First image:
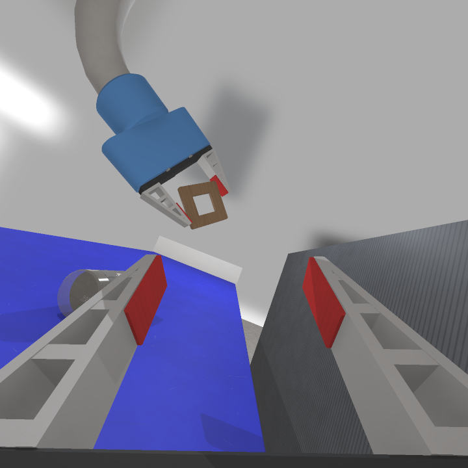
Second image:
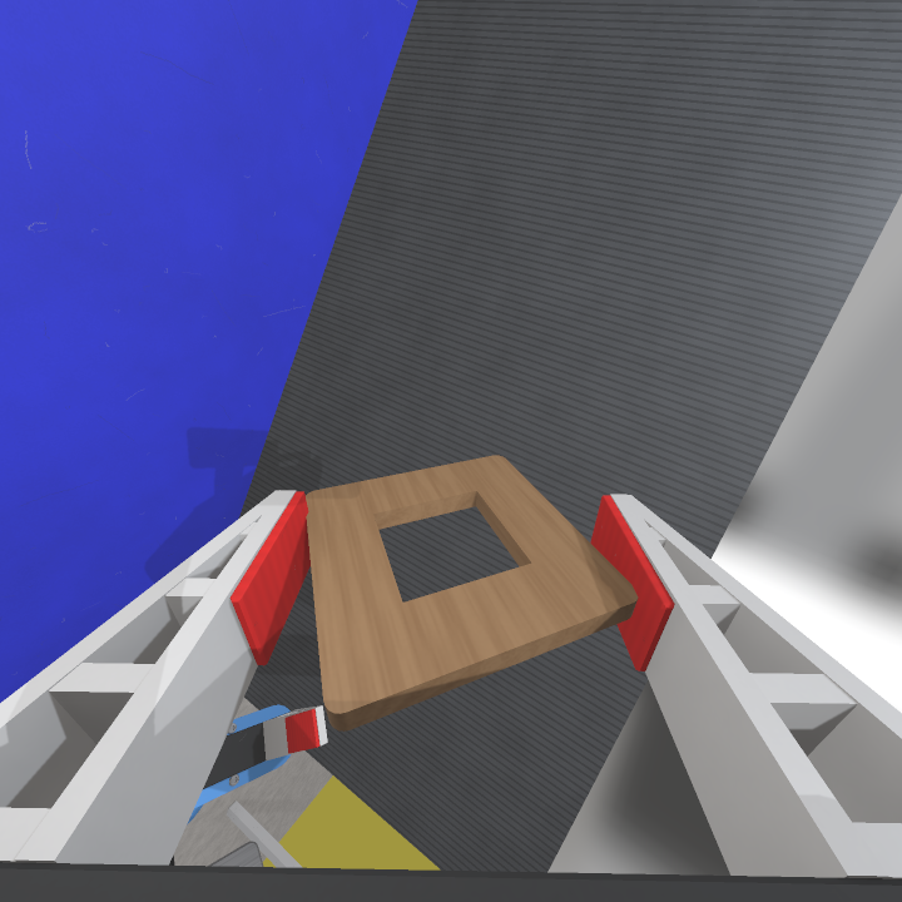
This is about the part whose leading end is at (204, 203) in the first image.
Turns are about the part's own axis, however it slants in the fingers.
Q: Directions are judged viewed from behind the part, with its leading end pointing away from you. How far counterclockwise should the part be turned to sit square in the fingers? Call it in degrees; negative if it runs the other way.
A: -22
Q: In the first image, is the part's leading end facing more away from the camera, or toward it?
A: toward
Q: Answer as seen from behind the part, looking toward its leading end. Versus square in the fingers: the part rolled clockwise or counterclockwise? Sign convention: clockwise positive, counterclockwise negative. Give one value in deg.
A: -22
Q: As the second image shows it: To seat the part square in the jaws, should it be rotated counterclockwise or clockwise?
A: clockwise
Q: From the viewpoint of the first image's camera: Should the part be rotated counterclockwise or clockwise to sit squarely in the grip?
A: counterclockwise
